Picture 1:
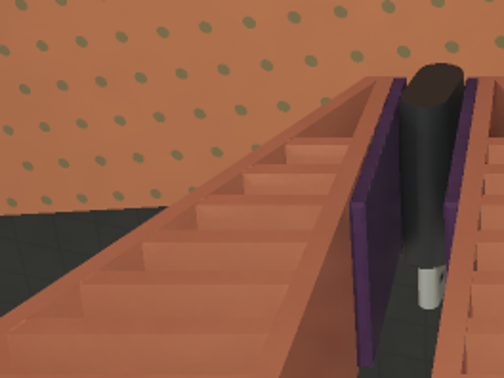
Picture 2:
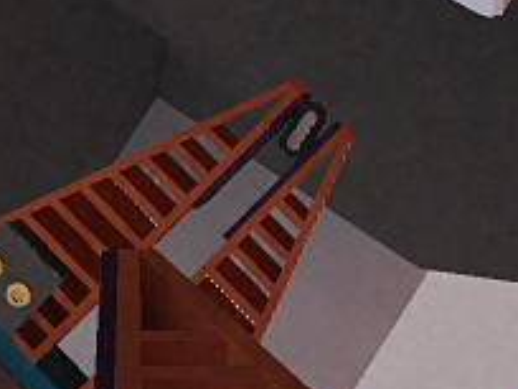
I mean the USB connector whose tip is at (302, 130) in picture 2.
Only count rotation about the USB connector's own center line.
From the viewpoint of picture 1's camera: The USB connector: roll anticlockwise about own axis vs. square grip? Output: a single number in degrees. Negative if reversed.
-12
